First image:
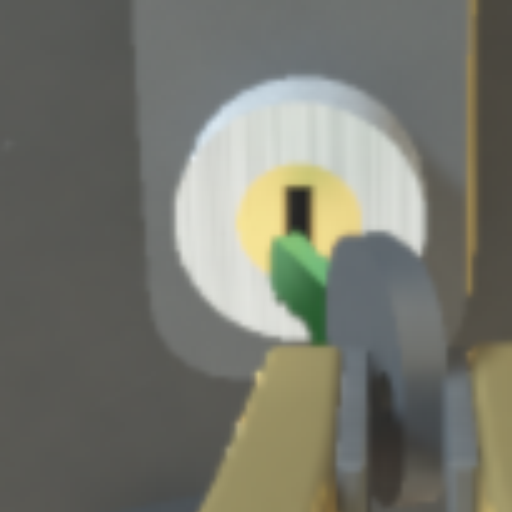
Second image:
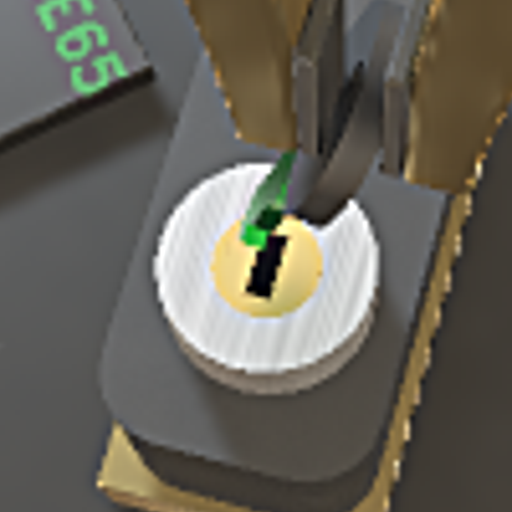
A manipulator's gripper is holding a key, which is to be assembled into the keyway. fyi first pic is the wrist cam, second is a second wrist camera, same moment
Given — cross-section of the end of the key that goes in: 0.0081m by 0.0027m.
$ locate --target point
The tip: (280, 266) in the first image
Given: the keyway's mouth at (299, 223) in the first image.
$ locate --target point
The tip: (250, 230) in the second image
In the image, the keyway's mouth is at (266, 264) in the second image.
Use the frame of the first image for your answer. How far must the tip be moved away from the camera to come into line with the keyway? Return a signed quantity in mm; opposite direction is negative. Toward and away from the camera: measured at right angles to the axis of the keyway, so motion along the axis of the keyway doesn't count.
-1

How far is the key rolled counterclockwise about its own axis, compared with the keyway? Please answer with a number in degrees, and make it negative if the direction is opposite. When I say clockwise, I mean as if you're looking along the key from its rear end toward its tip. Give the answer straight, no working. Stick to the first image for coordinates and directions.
0

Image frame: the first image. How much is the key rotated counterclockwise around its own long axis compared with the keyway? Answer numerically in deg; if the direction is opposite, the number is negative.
0

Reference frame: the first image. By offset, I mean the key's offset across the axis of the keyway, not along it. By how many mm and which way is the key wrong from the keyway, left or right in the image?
1 mm left

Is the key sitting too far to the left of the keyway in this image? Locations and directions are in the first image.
Yes

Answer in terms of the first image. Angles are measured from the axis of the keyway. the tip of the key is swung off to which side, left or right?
left

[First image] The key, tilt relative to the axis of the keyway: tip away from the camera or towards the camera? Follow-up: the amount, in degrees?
away, 9°

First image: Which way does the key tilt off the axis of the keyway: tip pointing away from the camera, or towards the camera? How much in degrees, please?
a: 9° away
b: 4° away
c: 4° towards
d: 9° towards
a
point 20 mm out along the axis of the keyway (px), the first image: (287, 289)
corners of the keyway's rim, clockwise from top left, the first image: (282, 186), (313, 186), (315, 260), (285, 261)
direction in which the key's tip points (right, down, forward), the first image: [-0.38, -0.31, 0.87]
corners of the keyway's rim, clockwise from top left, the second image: (263, 230), (289, 236), (269, 300), (244, 293)
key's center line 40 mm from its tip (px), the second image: (364, 94)
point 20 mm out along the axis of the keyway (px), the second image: (258, 208)
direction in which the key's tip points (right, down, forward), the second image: [-0.33, 0.20, 0.92]
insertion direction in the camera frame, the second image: [-0.01, 0.20, 0.98]
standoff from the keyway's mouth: 13 mm
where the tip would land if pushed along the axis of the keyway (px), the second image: (256, 264)
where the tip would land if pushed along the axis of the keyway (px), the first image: (288, 226)
